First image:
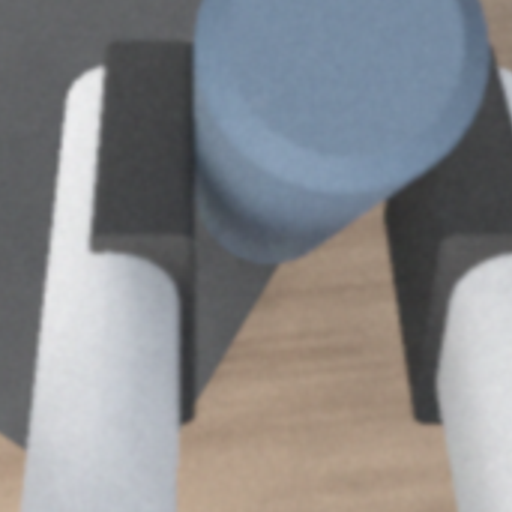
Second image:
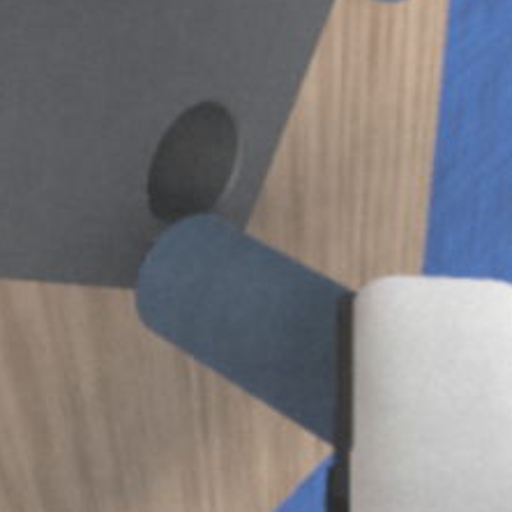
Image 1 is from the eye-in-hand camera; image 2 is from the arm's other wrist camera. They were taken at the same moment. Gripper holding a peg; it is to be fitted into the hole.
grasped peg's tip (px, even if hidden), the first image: [269, 190]

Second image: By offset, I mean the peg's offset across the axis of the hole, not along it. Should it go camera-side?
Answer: No.

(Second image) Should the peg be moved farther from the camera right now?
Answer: Yes
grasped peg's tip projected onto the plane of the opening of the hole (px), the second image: [142, 251]
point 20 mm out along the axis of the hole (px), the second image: [303, 218]
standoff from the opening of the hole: 0.007 m

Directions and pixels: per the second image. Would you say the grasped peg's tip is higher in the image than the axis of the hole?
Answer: no

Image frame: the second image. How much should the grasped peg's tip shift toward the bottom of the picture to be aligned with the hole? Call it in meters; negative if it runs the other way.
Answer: -0.015
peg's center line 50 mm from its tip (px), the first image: [297, 134]
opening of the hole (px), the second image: [197, 168]
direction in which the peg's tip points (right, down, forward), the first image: [0.00, 0.19, 0.98]
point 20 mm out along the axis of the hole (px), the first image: [202, 71]
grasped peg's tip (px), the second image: [176, 269]
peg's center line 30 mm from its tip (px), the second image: [332, 361]

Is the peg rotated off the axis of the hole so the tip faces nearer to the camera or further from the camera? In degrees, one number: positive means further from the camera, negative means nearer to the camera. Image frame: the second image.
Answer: 5
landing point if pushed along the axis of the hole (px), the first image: [265, 199]
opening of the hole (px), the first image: [197, 111]
